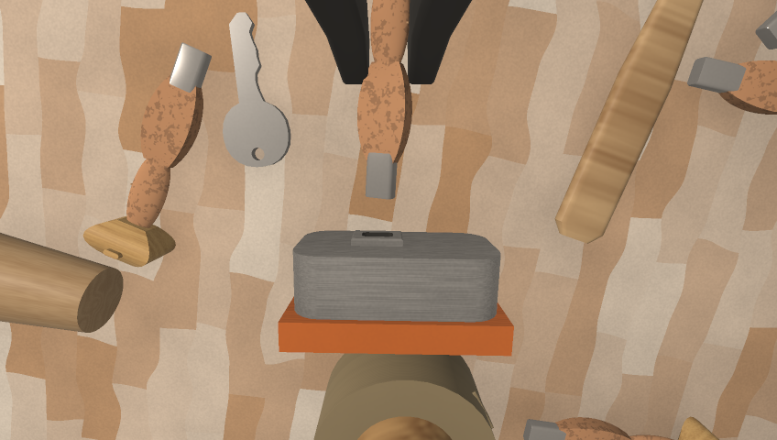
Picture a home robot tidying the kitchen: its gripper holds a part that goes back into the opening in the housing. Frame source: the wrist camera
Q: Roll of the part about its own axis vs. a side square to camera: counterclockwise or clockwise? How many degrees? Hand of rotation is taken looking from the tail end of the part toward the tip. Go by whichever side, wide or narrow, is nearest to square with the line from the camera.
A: 22 deg clockwise
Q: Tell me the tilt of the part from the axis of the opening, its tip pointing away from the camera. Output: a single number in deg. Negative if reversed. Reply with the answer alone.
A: 0
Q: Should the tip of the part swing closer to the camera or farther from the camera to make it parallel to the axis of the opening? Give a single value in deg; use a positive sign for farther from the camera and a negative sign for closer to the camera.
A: 0
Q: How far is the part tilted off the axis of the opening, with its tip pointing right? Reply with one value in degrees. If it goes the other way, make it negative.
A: -2
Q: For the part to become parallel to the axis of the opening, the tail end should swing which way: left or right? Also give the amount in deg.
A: 2 deg left
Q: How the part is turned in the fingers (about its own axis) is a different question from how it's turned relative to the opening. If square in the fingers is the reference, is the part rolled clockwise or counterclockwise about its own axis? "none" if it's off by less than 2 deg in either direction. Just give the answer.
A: Clockwise
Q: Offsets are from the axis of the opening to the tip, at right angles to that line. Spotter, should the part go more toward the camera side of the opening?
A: Yes
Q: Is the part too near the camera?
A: No
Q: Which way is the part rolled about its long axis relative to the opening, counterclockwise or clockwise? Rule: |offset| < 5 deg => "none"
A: Clockwise
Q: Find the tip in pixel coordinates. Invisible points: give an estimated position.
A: (380,197)
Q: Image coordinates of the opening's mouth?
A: (377,234)
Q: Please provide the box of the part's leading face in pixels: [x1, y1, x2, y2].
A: [363, 195, 396, 199]
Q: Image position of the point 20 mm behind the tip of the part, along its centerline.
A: (384,124)
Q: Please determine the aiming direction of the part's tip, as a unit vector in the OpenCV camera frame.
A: [-0.06, 0.98, 0.19]
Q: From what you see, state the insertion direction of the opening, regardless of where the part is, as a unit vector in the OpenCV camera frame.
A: [-0.02, 0.98, 0.19]
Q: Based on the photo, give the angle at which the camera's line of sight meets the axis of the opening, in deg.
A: 77
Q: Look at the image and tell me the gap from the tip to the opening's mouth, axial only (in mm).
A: 9.4
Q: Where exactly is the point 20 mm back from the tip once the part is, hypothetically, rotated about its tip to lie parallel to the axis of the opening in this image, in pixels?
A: (381,124)
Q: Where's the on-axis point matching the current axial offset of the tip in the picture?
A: (377,200)
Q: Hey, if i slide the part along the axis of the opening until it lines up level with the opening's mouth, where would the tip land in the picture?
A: (379,229)
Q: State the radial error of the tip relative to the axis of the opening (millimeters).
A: 5.7
